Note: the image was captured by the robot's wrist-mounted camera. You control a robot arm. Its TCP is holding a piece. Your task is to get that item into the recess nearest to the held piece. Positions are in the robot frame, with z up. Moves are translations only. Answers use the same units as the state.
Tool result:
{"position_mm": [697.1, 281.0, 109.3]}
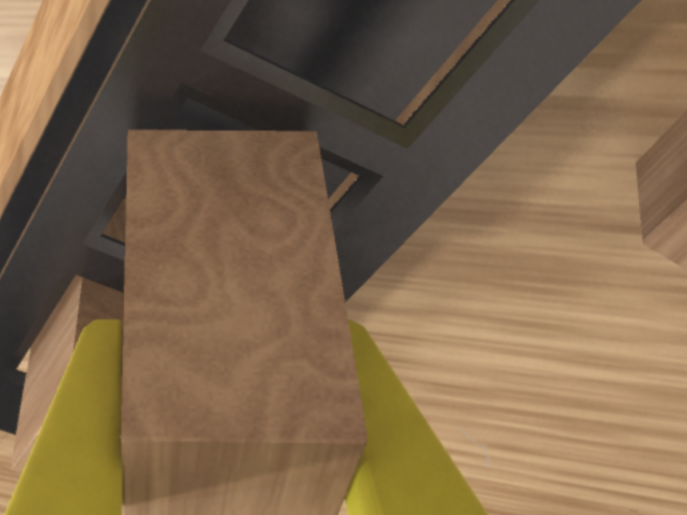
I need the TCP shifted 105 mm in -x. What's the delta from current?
[-105.0, 0.0, 0.0]
